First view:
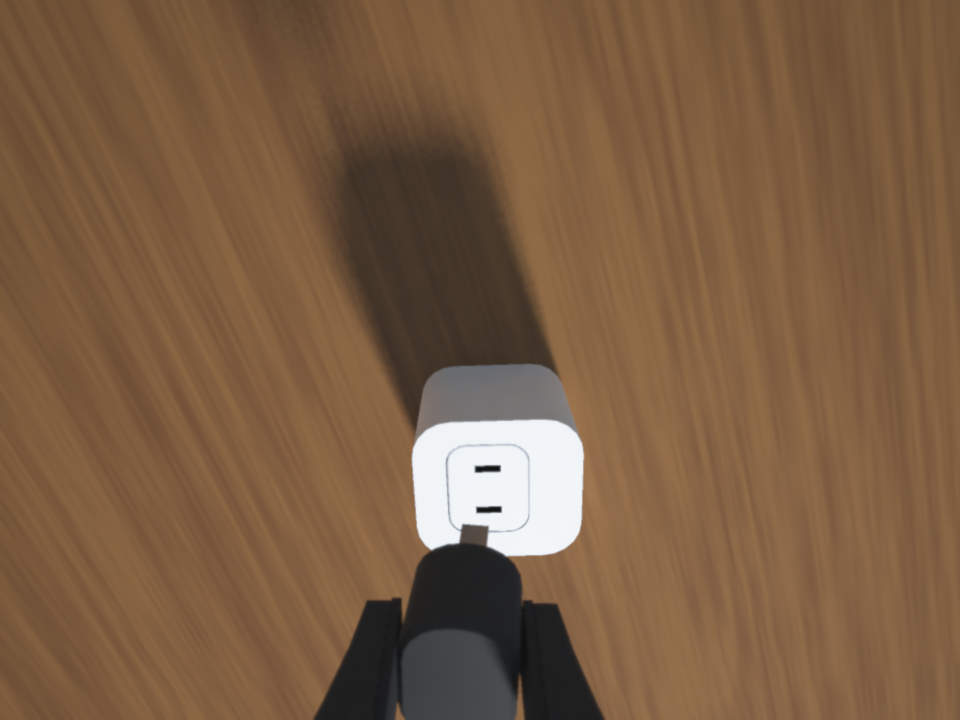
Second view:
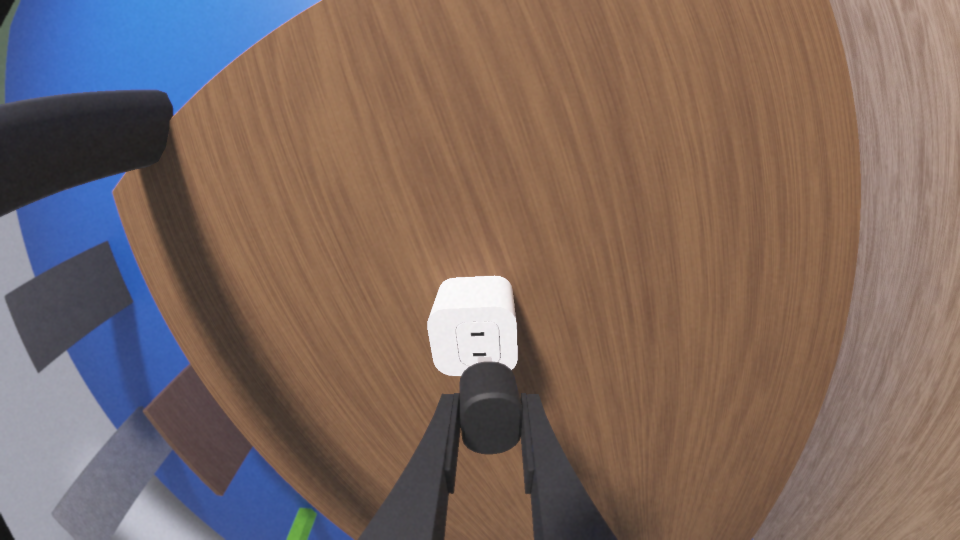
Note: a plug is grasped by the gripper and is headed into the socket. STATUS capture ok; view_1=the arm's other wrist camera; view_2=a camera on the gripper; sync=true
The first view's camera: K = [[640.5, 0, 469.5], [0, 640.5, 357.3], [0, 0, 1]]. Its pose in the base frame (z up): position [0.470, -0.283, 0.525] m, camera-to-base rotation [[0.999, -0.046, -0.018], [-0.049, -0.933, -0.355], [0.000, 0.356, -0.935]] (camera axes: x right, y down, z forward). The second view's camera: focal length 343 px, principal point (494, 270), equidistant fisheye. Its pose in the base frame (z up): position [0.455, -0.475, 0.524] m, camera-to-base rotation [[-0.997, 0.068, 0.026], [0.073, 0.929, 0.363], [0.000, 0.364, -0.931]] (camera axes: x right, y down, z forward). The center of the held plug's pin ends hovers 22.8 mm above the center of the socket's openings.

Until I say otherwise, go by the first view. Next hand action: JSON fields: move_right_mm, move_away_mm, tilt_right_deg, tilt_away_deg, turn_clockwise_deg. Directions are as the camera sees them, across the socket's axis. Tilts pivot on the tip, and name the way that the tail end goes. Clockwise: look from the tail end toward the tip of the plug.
{"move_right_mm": 3.8, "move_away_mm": -1.4, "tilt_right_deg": 6, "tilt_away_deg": -3, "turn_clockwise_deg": -3}
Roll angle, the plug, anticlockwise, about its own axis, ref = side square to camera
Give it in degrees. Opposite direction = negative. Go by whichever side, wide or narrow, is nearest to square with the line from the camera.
5
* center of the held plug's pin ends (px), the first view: (475, 548)
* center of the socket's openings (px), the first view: (488, 489)
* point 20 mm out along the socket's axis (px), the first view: (490, 535)
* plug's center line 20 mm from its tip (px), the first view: (466, 613)
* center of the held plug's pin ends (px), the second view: (484, 369)
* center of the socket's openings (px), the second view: (478, 344)
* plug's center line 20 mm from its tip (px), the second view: (488, 397)
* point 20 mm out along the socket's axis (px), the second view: (476, 368)
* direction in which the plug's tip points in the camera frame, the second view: [-0.09, -0.31, 0.95]
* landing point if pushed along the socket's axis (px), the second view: (485, 342)
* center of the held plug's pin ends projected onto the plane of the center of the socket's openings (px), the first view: (474, 494)
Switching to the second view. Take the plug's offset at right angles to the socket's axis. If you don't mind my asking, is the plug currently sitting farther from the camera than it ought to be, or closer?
closer
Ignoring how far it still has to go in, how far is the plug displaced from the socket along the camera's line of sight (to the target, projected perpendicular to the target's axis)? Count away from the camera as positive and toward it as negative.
-1.8 mm
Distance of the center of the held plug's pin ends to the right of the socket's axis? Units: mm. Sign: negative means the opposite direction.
3.6
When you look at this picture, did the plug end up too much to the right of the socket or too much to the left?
right
